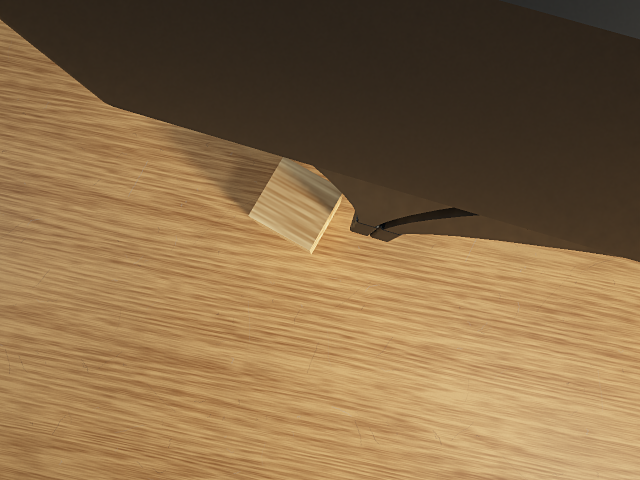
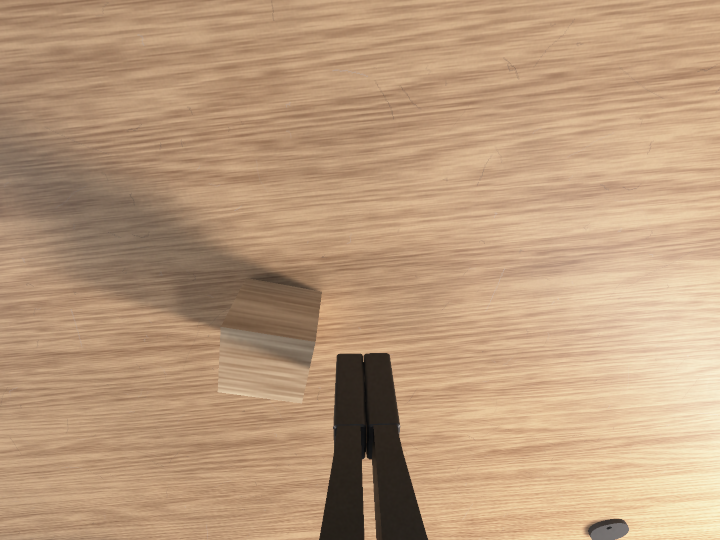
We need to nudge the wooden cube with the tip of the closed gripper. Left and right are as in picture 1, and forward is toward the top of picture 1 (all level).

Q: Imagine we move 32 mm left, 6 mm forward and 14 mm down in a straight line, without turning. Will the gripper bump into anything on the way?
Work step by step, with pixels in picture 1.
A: Path of the gripper's tip: (373, 219) to (302, 211)
Height above the table: 35 mm to 21 mm
After 10 mm, a finger hits the wooden cube at (338, 196).
Answer: Yes.
